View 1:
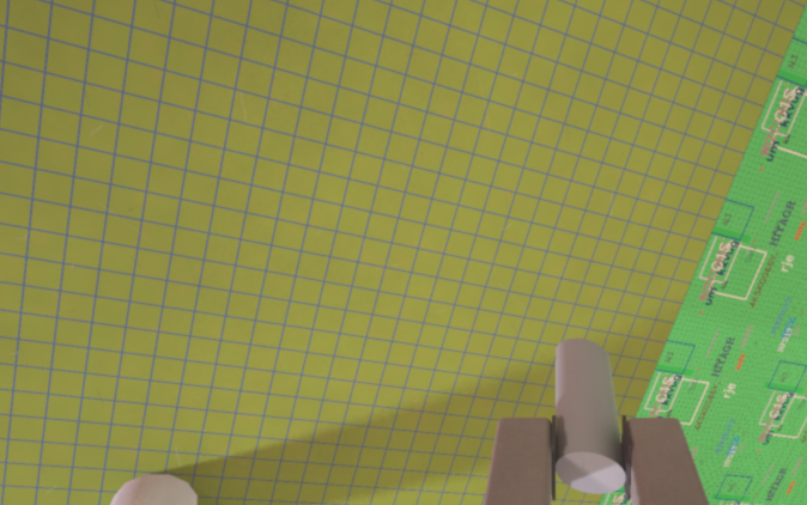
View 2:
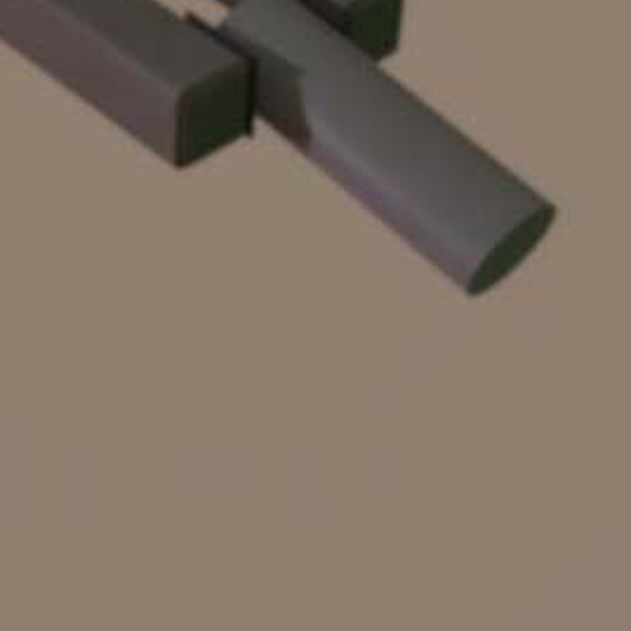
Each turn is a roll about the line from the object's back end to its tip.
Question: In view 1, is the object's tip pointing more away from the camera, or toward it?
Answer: Away

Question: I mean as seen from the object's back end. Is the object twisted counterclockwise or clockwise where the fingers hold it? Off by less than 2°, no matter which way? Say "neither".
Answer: Clockwise
